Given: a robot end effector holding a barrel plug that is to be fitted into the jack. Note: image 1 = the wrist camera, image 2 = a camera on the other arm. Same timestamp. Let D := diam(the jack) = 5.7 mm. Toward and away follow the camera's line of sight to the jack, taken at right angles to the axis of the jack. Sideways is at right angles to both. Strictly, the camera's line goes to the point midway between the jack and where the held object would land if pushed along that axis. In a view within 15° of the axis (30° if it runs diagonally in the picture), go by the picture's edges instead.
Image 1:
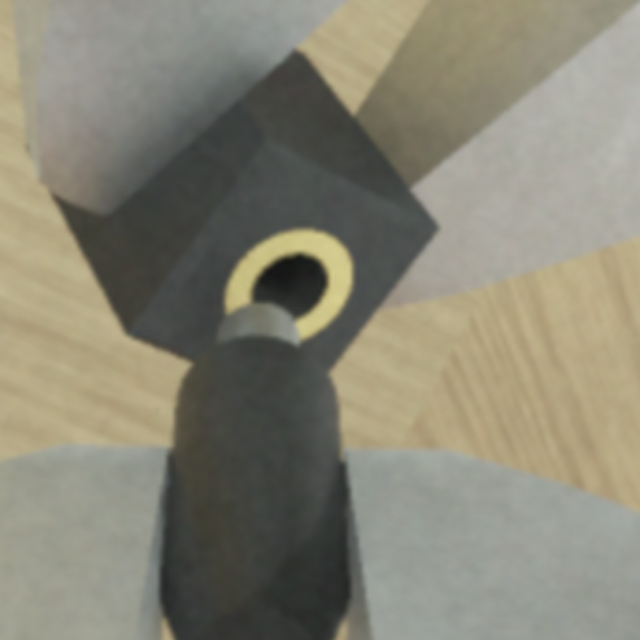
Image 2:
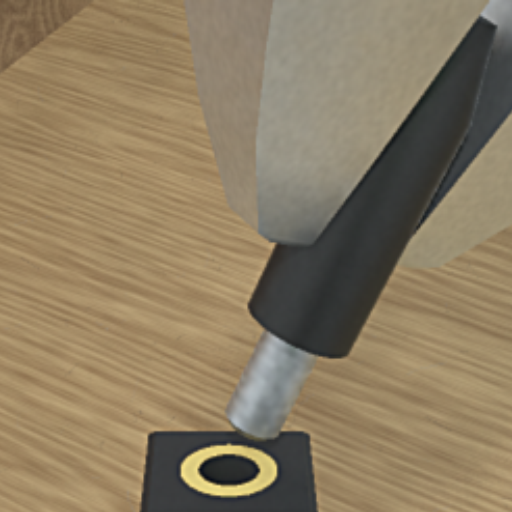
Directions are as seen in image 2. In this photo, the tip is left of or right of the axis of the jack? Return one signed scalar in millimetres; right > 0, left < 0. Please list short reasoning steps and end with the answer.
Tip at (248, 428), jack at (229, 470)
Gap along the axis ≈ 2.7 mm
Pushed straight in, it lands at (248, 453)
Its miss has a component of 19.1 px right
Scale that way ≈ 10.67 px/mm
Offset = 19.1 / 10.67 = 1.8 mm
Answer: +1.8
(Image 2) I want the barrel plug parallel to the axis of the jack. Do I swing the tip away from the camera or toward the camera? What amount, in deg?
away, 3°
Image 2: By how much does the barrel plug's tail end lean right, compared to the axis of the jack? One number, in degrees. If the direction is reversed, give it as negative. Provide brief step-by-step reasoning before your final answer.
Tip at (248, 428)
20 mm back along its center line: (345, 236)
If it were straight, that would be at (250, 219)
The difference has a component of 95.3 px right
At about 11.91 px/mm, that's 95.3 / 11.91 = 8.0 mm
Its tail end leans asin(8.0 / 20) = 24° that way, so its tip points left
Answer: +24
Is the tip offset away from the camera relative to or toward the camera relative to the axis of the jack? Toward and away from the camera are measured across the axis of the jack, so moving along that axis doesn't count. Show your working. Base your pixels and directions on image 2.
Image 2: tip at (248, 428), jack at (229, 470)
Image 1: tip at (258, 335), jack at (289, 288)
Let g be the gap along the axis, d the offset away from image 2's camera, and s the offset to the right in image 2
s ≈ 1.8 mm
In image 2 it looks 3.9 mm out along the axis: 0.85 g + 0.53 d - 0.01 s = 3.9
In image 1 it looks -3.4 mm across the axis (right is positive): -0.91 d - 0.43 s = -3.4
Solving: g = 2.8 mm, d = 2.9 mm
Answer: away
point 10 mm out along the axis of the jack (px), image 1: (345, 374)
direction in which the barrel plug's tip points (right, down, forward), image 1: [0.00, -0.47, 0.88]
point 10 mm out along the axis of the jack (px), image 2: (229, 373)
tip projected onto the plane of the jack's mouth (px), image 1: (244, 312)
